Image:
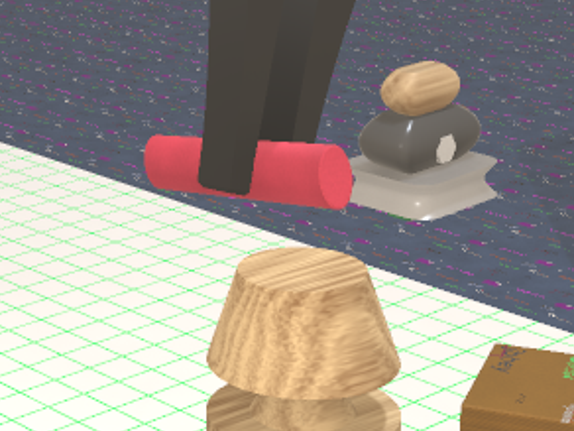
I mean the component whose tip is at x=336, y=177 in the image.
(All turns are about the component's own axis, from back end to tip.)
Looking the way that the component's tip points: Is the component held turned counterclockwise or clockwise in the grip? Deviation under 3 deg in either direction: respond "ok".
Clockwise
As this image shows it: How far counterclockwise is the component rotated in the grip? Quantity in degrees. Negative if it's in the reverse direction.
16
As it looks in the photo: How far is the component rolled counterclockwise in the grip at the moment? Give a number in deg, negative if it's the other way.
16
